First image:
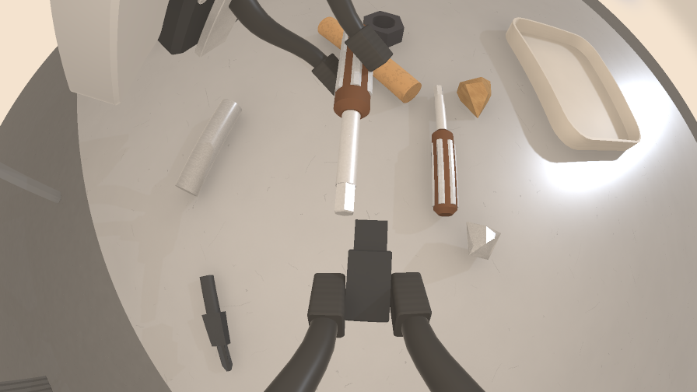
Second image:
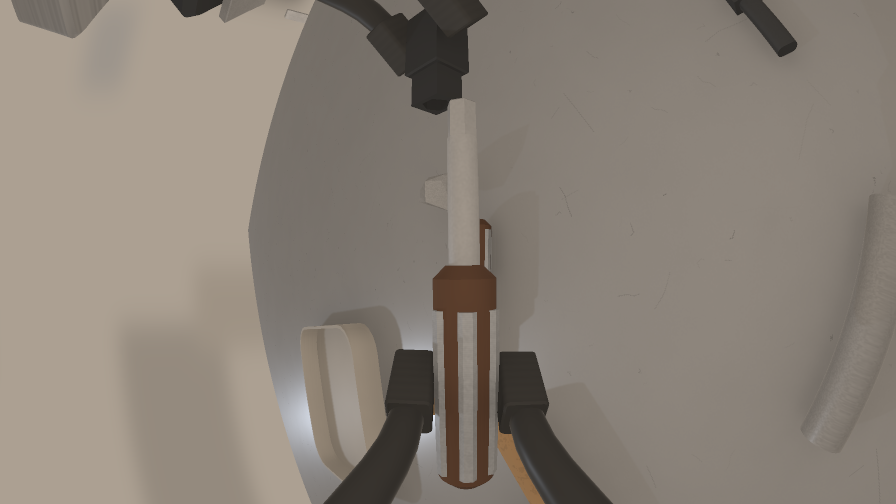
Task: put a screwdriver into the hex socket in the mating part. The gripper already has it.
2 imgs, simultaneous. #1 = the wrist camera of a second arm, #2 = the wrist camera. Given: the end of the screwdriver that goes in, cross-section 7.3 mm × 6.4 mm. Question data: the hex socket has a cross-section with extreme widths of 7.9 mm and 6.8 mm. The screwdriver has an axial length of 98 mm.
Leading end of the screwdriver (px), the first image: (343, 213)
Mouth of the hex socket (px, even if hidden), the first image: (371, 223)
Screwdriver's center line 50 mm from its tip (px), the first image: (352, 97)
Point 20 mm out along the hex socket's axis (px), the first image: (373, 169)
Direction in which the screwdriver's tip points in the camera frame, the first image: [-0.06, 0.95, -0.29]
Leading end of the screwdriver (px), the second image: (461, 103)
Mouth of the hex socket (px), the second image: (436, 104)
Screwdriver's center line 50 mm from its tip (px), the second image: (464, 305)
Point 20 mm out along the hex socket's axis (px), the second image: (436, 174)
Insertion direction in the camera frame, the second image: [-0.02, -1.00, 0.00]
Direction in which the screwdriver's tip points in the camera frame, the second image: [-0.02, -1.00, 0.00]
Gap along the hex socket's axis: 3.0 mm
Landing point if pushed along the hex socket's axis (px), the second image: (460, 92)
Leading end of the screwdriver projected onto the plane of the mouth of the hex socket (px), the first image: (343, 222)
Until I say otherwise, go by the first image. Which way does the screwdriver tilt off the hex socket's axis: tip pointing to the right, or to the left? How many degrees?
0°
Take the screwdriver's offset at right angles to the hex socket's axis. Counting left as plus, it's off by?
9.5 mm
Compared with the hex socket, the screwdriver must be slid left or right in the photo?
Right
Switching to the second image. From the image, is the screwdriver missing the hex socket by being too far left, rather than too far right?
No
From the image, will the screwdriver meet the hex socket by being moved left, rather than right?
Yes
